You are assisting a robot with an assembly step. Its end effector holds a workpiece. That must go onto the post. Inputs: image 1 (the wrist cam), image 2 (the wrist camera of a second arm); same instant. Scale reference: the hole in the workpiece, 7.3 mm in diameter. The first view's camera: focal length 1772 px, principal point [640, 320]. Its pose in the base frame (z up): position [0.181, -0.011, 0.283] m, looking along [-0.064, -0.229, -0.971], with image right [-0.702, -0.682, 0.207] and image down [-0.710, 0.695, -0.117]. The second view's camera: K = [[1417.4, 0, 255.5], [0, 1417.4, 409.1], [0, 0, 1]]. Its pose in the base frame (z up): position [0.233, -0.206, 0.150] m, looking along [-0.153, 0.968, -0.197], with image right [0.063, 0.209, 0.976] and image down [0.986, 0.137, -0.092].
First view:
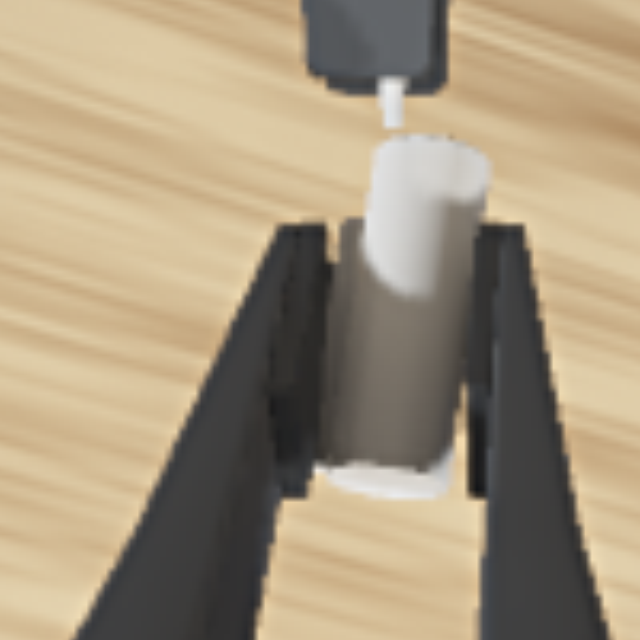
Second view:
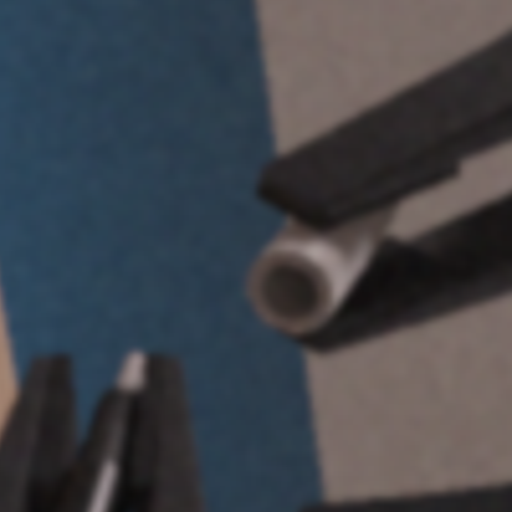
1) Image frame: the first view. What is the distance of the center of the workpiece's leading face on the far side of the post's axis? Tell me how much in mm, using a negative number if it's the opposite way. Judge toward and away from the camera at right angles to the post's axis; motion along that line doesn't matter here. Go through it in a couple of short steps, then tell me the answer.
The first view: leading end at [433, 158], post at [392, 125]
The second view: leading end at [289, 292], post at [135, 360]
Let g be the gap along the axis, d the offset away from the first view's camera, and s the offset to the right in the first view
s ≈ 4.0 mm
In the first view it looks 3.0 mm out along the axis: 0.97 g + 0.22 d = 3.0
In the second view it looks 14.9 mm across the axis (right is positive): -0.92 d - 0.39 s = 14.9
Solving: g = 7.2 mm, d = -17.9 mm
Answer: -17.9

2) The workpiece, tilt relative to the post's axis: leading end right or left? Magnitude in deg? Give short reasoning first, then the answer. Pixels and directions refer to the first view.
Leading end at [433, 158]
30 mm back along its center line: [388, 473]
If it were straight, that would be at [430, 486]
The difference has a component of 42.0 px left
At about 11.47 px/mm, that's 42.0 / 11.47 = 3.7 mm
Its rear end leans asin(3.7 / 30) = 7° that way, so its leading end points right
Answer: 7 deg right

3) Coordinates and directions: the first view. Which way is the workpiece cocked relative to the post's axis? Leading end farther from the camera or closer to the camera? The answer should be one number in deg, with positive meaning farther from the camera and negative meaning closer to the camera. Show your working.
If it were straight, the workpiece would be seen about 78° from end-on
It's seen about 65° from end-on
Its rear end leans 78 - 65 = 13° closer to the camera, so its leading end points farther from the camera
Answer: 13

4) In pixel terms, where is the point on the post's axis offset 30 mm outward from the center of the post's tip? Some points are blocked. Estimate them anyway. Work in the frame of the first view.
[388, 419]

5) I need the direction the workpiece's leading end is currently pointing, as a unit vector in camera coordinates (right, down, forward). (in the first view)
[0.09, -0.93, 0.35]

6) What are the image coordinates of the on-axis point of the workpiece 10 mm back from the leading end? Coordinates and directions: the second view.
[315, 258]

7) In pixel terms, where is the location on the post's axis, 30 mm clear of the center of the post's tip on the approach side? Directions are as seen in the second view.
[174, 233]

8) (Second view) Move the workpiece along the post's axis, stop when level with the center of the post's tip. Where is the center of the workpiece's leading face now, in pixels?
[284, 325]

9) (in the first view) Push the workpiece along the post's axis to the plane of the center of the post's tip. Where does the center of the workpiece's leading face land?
[434, 82]
